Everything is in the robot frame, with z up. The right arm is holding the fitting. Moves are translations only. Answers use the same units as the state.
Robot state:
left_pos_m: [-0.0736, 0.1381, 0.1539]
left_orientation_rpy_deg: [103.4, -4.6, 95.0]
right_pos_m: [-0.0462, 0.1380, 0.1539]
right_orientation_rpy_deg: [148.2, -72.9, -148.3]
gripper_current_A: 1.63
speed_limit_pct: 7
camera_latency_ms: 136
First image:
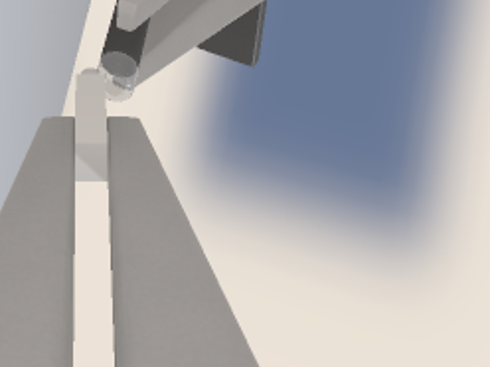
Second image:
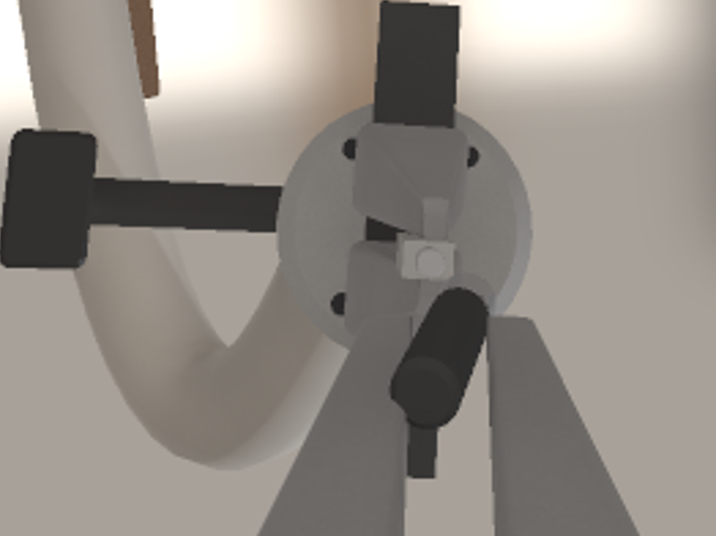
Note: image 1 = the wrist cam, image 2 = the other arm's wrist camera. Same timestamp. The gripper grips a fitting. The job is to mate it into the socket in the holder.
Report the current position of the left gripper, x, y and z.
[-0.0736, 0.1381, 0.1539]
